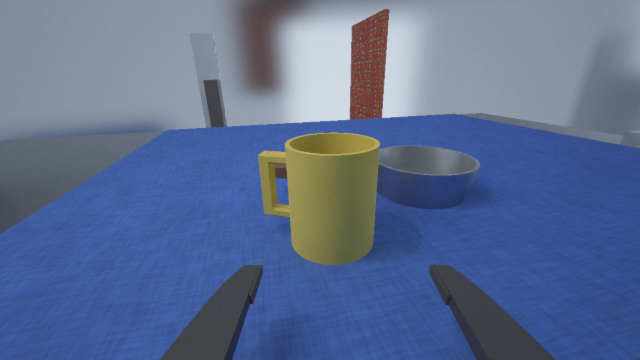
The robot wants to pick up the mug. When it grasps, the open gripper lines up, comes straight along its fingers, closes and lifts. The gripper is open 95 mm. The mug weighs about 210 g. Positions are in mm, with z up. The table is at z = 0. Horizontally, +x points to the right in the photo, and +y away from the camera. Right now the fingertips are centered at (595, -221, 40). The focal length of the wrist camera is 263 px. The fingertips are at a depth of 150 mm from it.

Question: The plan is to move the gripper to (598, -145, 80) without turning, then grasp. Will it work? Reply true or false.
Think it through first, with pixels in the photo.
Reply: Open fingertips: (281, 161) and (403, 160)
Their height above the table: 80 mm
Way in: clear.
The fingers overlap it by 26 mm from their tips.
Width at the pads: 69 mm
Once gripped, the pads press on it about 20° from head-on.
Weight: about 210 g
Center of mass: (325, 199)
The pads can hold that.
Answer: true

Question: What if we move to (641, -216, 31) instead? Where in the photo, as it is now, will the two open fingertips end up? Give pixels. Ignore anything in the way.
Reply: (343, 273) and (503, 273)
